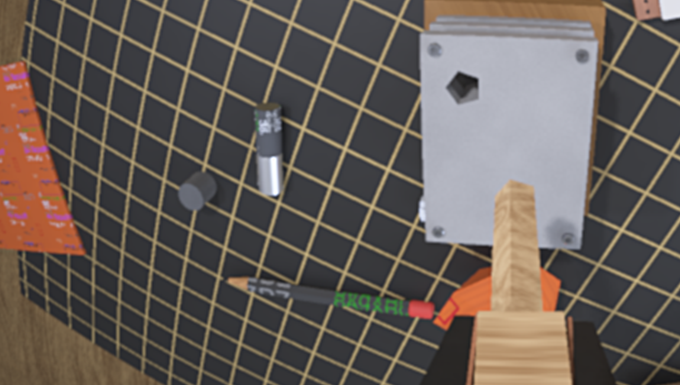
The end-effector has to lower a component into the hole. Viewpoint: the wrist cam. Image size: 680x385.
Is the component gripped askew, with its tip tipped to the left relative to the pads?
Yes

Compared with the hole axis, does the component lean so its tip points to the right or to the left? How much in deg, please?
Left, 4.2 degrees

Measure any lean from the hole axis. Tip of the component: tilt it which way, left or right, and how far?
4.2° to the right
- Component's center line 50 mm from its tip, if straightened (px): (506, 304)
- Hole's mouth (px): (463, 88)
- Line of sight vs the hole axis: 18.7 degrees
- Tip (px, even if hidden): (516, 195)
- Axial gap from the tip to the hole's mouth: 62.2 mm
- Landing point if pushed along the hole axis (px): (523, 119)

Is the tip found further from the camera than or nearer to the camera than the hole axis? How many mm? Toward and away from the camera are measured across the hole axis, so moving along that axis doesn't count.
Further, 6.5 mm

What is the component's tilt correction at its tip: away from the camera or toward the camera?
The tip needs 3.9° away from the camera.

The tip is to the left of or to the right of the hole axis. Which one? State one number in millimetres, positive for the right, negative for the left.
+24.7

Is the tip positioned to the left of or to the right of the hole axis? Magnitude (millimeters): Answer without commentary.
Right, 24.7 mm
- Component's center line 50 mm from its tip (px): (519, 319)
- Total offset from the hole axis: 25.5 mm
